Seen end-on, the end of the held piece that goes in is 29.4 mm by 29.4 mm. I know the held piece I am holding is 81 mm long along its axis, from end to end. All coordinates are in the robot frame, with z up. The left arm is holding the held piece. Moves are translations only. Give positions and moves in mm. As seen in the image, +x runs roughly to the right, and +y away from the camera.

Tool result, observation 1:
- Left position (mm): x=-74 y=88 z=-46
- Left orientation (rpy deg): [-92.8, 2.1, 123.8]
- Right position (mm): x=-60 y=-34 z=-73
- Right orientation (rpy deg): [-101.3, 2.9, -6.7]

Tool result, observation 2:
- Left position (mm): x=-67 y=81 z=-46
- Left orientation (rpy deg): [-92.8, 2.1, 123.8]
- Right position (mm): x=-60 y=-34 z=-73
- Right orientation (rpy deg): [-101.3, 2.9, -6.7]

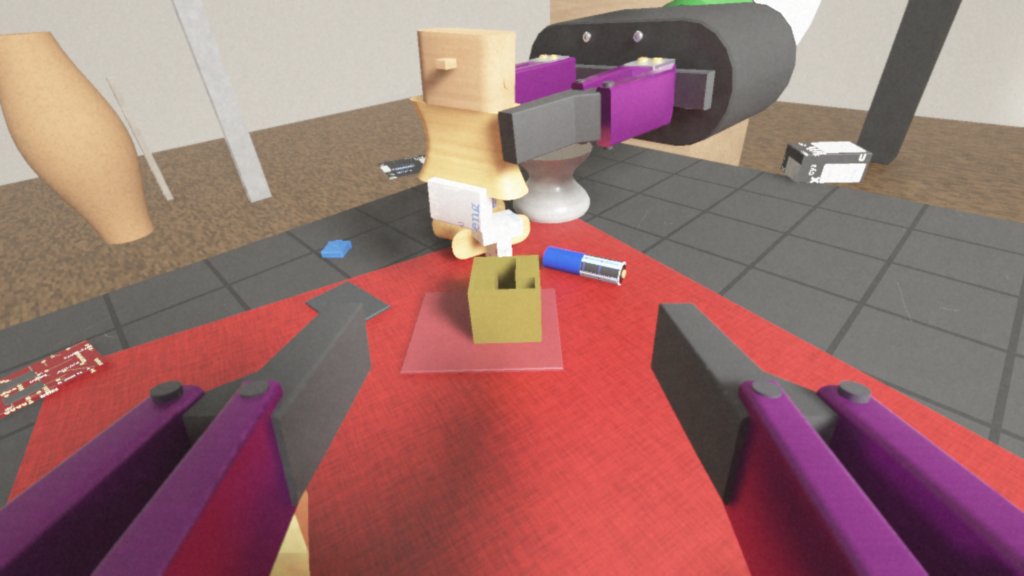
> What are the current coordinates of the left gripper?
x=-67 y=81 z=-46
